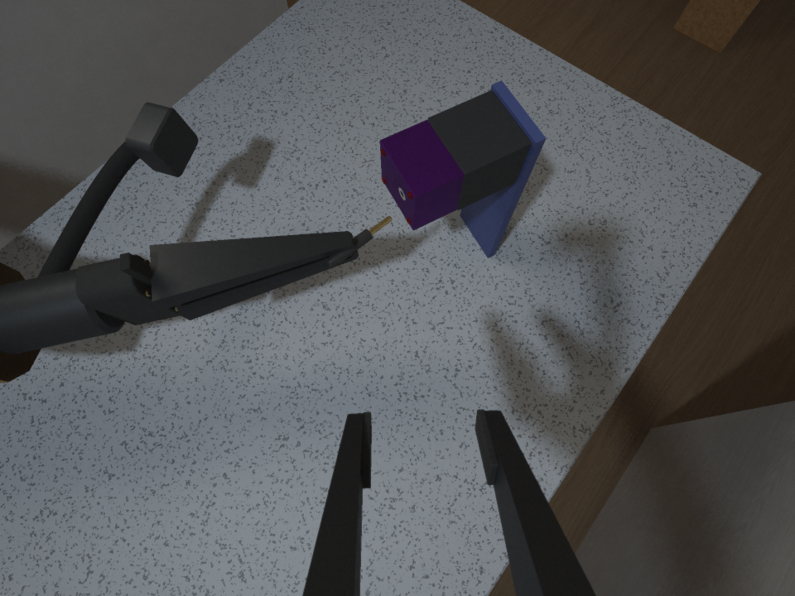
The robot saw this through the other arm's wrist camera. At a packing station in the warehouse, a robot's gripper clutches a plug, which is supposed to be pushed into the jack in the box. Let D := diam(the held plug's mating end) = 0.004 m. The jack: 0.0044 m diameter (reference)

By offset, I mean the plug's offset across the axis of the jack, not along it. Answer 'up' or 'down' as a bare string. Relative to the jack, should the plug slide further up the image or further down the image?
up

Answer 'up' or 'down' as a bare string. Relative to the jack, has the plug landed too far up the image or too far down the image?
down

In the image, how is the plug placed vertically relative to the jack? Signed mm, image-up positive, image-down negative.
-11 mm

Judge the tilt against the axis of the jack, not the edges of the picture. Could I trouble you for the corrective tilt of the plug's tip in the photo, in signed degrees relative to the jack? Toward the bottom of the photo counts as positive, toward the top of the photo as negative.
+10°

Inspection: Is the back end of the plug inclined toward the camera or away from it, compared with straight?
The back end is inclined 7° toward the camera.

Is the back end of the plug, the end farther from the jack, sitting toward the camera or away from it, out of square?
Toward the camera
